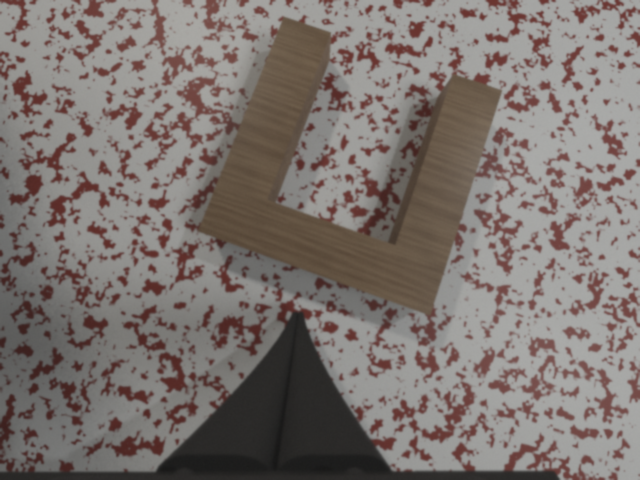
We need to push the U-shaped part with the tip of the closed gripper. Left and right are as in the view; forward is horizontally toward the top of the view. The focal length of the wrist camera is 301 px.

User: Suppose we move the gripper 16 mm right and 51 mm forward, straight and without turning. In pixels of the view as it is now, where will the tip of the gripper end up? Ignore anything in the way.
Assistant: (332, 213)

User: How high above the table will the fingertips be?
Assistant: 8 mm

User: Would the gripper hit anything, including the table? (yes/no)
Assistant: yes
